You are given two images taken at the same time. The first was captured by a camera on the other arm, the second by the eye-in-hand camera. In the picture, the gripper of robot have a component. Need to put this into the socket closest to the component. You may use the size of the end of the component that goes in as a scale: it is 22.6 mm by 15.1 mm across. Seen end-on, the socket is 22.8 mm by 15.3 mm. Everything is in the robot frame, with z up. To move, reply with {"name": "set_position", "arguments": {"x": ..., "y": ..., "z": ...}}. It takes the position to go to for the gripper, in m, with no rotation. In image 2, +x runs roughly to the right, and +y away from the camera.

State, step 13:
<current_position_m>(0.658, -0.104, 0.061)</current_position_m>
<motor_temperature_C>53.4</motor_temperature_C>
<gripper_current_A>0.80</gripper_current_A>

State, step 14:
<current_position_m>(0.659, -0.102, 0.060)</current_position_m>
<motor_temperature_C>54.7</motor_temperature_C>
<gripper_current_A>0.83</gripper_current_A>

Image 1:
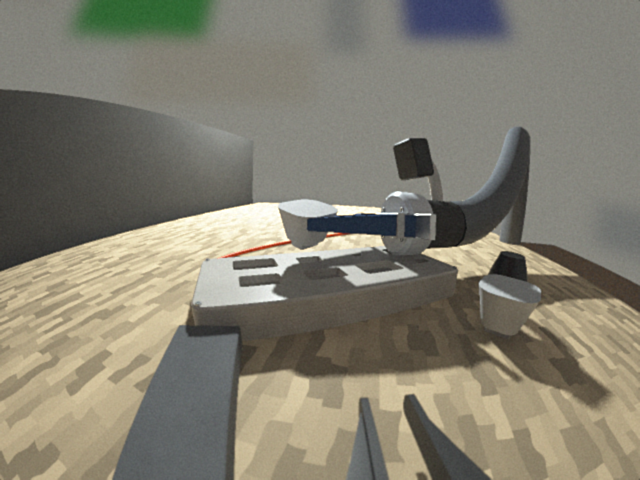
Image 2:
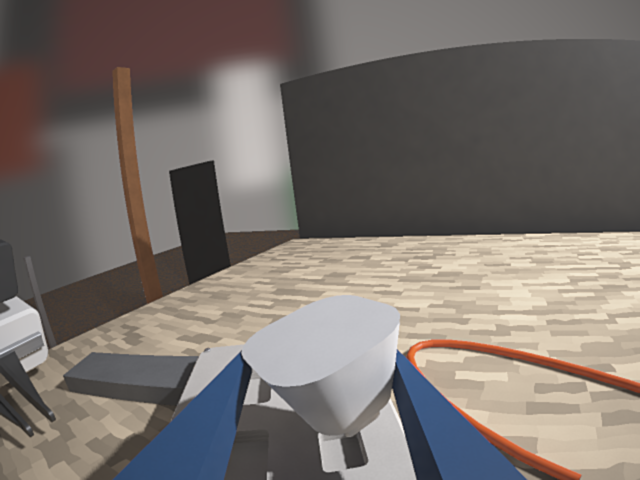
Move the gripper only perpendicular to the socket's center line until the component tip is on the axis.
{"name": "set_position", "arguments": {"x": 0.655, "y": -0.106, "z": 0.060}}
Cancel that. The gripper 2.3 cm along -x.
{"name": "set_position", "arguments": {"x": 0.636, "y": -0.102, "z": 0.060}}
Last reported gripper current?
0.83 A
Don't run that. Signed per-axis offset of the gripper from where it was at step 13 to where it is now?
(0.001, 0.002, -0.001)
